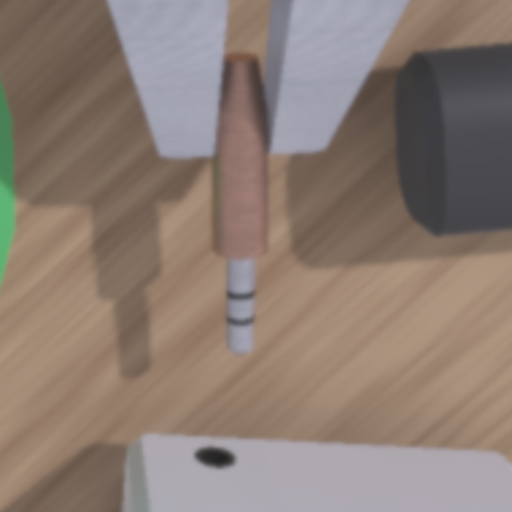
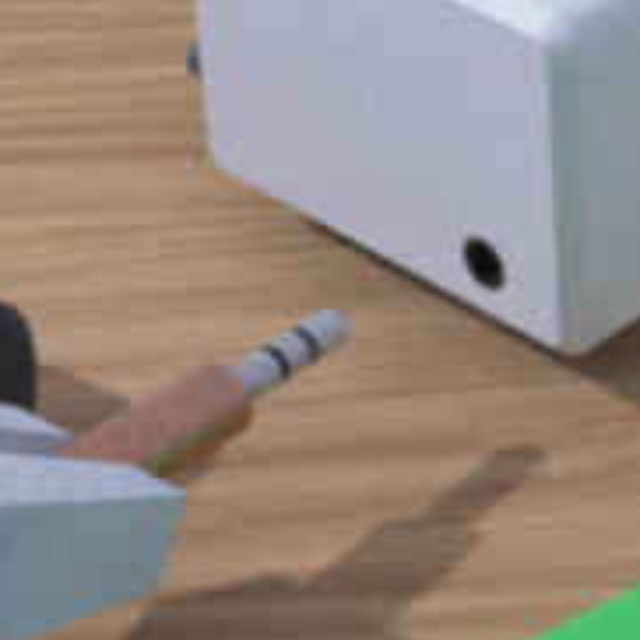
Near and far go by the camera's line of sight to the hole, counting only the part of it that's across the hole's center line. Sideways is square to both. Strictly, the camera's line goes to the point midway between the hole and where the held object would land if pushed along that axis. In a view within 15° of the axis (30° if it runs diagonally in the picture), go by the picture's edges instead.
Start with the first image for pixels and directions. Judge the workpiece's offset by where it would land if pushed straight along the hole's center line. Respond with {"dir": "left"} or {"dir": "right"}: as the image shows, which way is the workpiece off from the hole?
{"dir": "right"}
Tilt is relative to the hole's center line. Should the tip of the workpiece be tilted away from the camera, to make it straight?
No
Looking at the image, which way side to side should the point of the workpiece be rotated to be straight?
Left
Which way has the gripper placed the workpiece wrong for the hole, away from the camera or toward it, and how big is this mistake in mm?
Toward the camera, 0.9 mm.
